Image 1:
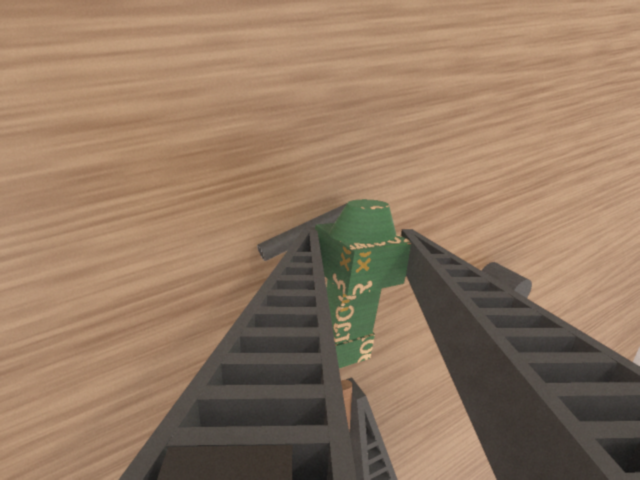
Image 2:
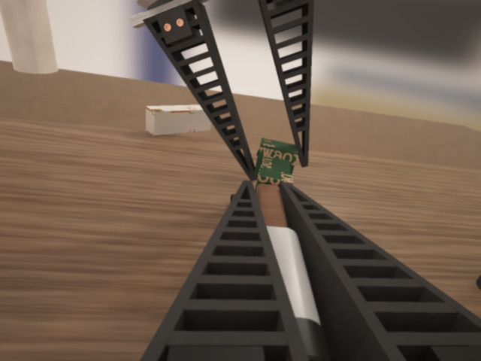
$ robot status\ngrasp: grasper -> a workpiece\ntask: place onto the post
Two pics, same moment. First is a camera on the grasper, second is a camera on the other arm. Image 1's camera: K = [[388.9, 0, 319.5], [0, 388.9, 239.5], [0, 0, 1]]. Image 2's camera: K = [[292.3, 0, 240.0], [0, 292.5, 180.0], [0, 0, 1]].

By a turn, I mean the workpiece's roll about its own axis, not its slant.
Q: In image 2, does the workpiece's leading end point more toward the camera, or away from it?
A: Toward
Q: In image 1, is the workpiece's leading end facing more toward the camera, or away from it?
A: Away
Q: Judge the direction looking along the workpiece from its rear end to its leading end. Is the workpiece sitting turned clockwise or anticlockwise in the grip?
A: Anticlockwise
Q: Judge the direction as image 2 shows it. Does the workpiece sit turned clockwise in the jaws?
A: Yes
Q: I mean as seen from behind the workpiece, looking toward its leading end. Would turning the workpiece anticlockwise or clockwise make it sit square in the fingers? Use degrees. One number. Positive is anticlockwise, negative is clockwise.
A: -28
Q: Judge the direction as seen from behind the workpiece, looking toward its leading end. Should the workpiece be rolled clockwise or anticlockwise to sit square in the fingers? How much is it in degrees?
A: Clockwise, 28°
